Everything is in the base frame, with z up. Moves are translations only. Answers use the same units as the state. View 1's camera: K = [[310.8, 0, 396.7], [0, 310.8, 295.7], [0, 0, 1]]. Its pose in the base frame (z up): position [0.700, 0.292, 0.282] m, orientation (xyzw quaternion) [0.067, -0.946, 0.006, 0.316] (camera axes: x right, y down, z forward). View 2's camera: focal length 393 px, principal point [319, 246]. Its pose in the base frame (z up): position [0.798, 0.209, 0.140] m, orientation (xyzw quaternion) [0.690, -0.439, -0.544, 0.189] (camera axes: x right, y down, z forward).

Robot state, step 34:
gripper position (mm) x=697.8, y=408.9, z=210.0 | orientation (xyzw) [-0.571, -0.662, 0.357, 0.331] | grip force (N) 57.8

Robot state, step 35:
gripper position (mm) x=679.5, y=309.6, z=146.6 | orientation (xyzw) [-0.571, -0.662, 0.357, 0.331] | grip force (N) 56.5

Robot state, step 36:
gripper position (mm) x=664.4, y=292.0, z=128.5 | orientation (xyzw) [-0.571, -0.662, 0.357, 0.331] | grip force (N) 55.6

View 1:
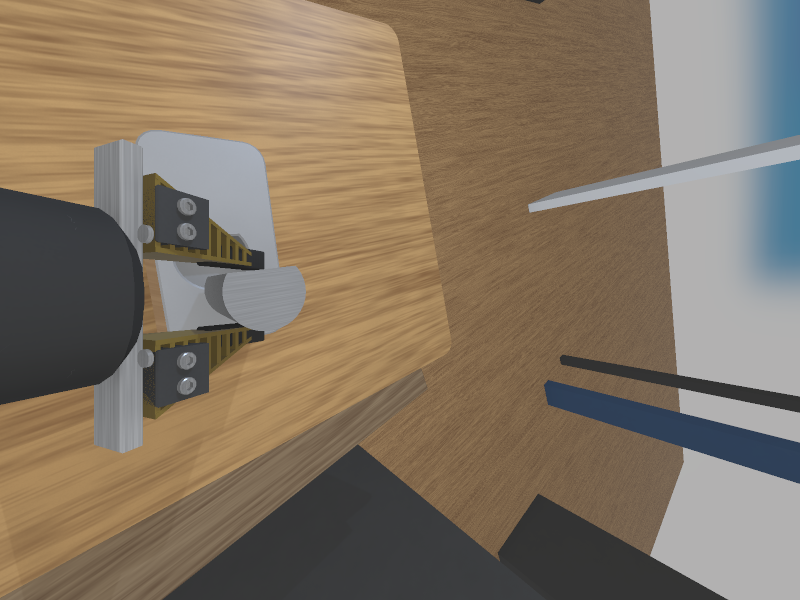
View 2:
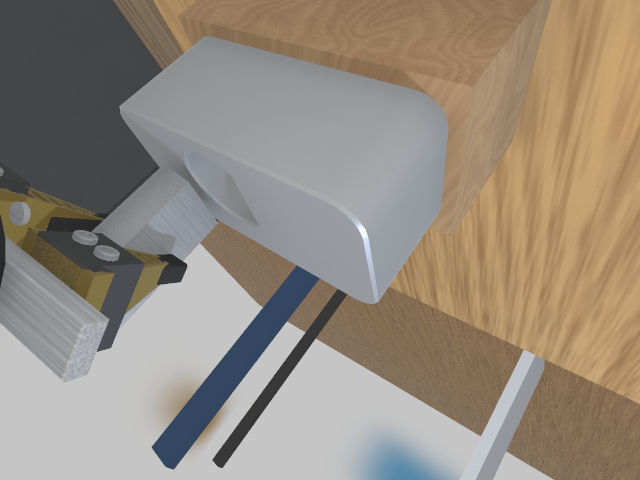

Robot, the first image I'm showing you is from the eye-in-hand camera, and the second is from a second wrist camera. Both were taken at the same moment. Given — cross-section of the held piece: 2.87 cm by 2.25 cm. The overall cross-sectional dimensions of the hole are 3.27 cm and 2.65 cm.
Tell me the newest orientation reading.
[-0.571, -0.662, 0.357, 0.331]
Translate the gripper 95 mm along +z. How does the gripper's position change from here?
x=0.0, y=0.0, z=95.0
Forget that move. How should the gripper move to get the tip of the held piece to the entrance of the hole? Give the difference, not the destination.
x=11.9, y=-15.1, z=-4.9
